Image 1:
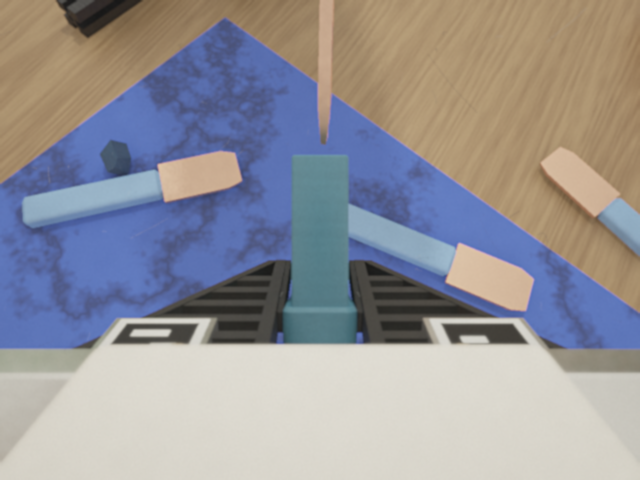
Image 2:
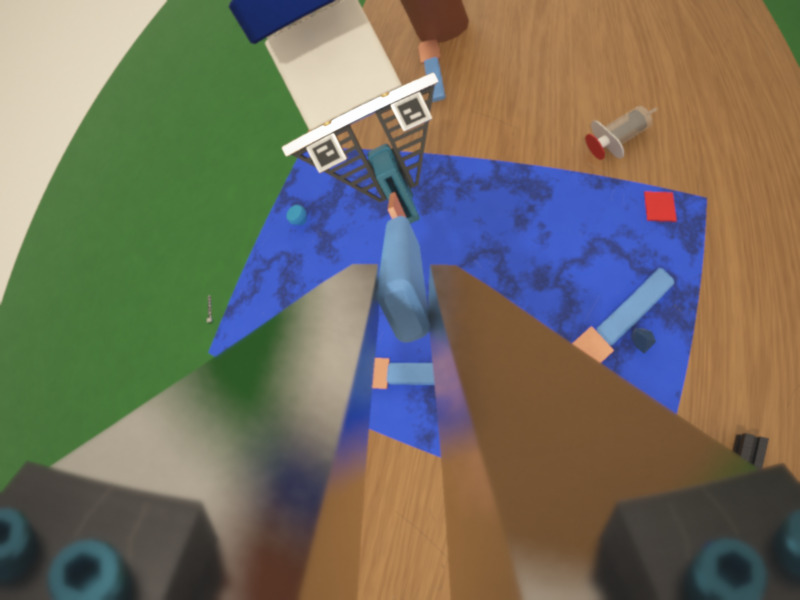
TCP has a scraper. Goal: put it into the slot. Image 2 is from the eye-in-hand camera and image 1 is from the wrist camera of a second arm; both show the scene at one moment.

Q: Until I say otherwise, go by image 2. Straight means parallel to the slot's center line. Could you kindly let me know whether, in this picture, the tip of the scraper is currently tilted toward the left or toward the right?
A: The tip is tilted toward the right.

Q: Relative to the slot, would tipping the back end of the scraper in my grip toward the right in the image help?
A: Yes

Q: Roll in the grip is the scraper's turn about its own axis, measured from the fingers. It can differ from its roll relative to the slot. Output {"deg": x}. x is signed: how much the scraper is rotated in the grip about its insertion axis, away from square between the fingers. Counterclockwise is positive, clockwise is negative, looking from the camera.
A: {"deg": 24.0}

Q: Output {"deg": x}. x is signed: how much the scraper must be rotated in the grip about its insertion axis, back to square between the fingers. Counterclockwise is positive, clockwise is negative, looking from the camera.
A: {"deg": -24.0}

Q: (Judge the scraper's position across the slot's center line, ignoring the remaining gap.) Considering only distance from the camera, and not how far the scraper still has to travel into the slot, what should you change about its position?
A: Move it closer to the camera

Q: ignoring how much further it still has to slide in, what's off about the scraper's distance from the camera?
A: it's too far

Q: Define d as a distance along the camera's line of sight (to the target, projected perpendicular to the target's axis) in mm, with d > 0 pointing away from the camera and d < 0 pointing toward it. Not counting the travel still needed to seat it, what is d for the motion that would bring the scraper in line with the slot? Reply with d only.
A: -4.3

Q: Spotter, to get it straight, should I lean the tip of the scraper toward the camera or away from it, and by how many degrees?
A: Toward the camera, 18.2°
